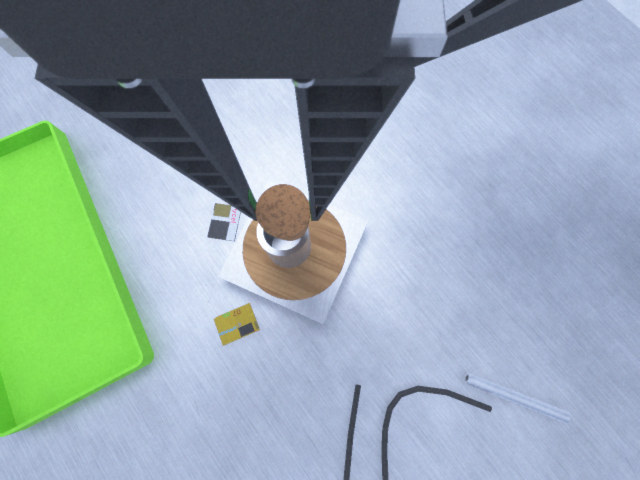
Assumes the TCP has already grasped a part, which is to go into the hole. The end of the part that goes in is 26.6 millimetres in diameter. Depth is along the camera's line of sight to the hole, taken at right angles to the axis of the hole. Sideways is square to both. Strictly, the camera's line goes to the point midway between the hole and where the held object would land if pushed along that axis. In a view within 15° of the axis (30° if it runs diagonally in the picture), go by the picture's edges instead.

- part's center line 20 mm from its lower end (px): (287, 217)
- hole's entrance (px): (282, 230)
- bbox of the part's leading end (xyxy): [271, 204, 308, 240]
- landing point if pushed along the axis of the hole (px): (291, 228)
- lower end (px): (289, 222)
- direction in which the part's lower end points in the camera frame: [-0.01, 0.06, 1.00]
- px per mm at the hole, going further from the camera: 1.4

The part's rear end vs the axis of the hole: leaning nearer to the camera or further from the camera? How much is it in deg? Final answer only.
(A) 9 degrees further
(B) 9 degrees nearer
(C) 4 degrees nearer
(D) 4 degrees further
B
